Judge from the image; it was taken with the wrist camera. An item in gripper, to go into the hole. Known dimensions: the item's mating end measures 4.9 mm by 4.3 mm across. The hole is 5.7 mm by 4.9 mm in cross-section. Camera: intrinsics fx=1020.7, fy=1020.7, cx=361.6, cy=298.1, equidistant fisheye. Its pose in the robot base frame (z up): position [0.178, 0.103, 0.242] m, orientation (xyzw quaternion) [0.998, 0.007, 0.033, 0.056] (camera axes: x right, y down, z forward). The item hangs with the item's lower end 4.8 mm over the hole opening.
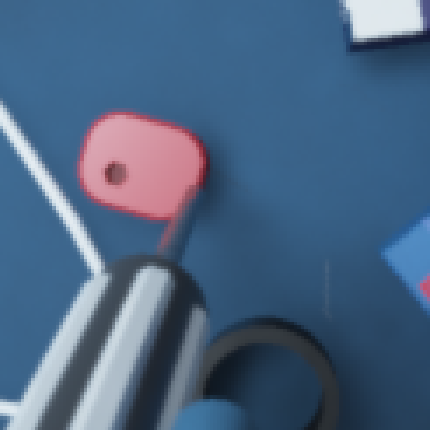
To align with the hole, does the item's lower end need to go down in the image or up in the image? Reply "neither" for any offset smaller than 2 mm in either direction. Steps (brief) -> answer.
Tip at [194, 194], hole at [116, 173]
Gap along the axis ≈ 4.8 mm
Pushed straight in, it lands at [196, 194]
Its miss has a component of 21.6 px down in the image
Scale that way ≈ 4.44 px/mm
Offset = 21.6 / 4.44 = 4.9 mm
Final answer: Up
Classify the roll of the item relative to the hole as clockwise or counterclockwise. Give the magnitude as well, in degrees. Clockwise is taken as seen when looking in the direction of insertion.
Can't tell exactly from this view: probably between 2° counterclockwise and 41° counterclockwise. A closer look or another angle would help.
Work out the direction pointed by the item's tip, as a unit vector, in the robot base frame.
[0.04, 0.31, -0.95]
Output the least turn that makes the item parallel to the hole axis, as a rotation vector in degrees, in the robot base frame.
[-18, 2, 0]
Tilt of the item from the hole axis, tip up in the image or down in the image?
Up
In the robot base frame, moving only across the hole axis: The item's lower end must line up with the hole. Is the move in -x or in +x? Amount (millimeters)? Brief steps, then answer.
Move right ≈ -18.4 mm, along [1.00, 0.02, 0.00]
Move down in the image ≈ -4.9 mm, along [0.02, -1.00, 0.00]
x: -18.4 × 1.0 + -4.9 × 0.02 = -18.5 mm
Final answer: -x, 18.5 mm
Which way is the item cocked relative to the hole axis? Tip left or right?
Right
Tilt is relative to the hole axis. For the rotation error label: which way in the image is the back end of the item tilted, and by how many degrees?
Left, 2°
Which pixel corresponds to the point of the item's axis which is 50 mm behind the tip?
[156, 286]
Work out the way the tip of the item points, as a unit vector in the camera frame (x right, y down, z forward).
[-0.02, -0.41, 0.91]
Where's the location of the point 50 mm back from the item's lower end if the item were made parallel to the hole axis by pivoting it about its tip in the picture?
[165, 197]
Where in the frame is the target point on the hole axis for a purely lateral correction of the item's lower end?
[112, 173]
